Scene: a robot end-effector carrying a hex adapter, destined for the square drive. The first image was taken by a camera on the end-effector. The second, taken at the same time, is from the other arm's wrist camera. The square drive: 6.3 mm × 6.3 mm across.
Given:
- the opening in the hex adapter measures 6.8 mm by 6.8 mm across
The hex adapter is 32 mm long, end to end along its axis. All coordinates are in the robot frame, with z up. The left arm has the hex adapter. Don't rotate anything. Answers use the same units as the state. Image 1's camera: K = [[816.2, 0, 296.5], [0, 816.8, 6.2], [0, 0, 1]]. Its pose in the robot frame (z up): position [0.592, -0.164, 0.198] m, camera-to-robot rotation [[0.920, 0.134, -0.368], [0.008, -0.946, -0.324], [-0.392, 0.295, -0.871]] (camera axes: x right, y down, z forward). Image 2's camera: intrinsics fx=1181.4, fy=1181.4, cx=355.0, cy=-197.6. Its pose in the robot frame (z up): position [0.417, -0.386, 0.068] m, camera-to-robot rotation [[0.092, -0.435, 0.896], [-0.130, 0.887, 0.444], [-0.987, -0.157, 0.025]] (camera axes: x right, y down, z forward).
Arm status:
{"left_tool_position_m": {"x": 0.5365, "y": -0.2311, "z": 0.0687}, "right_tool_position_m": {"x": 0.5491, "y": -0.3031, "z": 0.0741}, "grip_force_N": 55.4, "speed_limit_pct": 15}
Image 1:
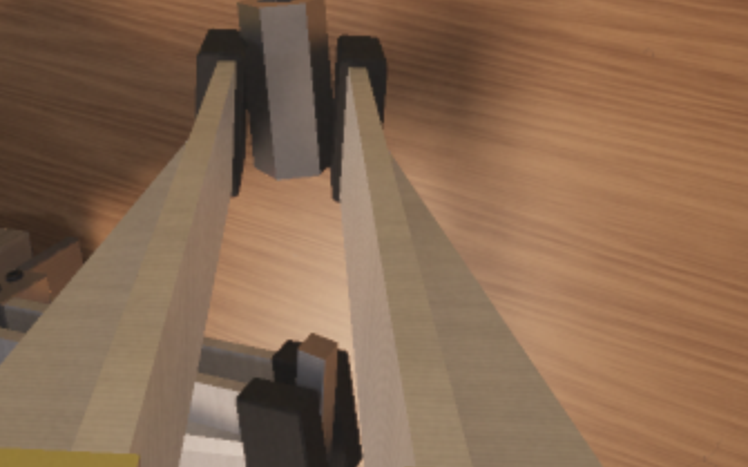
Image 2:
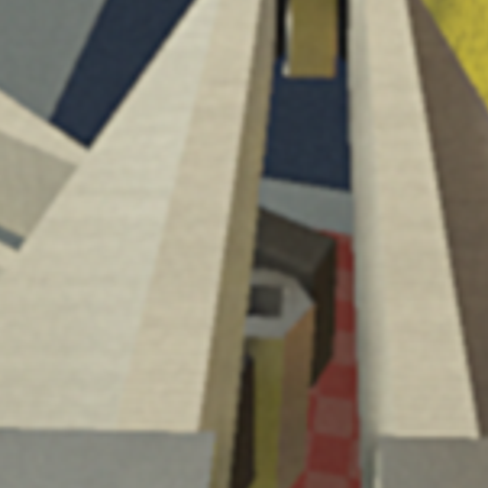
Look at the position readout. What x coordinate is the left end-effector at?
0.5365 m
